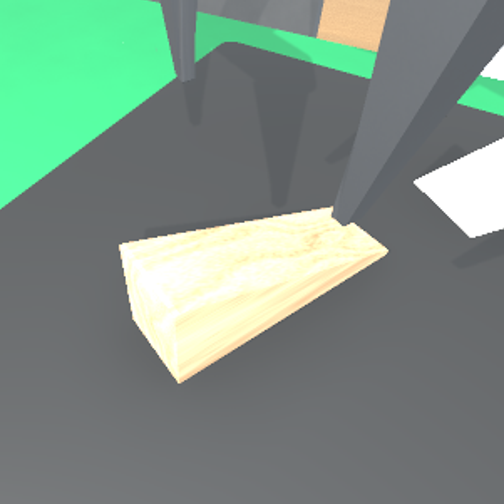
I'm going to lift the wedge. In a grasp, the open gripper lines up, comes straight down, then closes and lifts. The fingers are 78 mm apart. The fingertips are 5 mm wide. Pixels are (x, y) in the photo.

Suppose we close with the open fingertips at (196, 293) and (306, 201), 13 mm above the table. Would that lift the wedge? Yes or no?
No
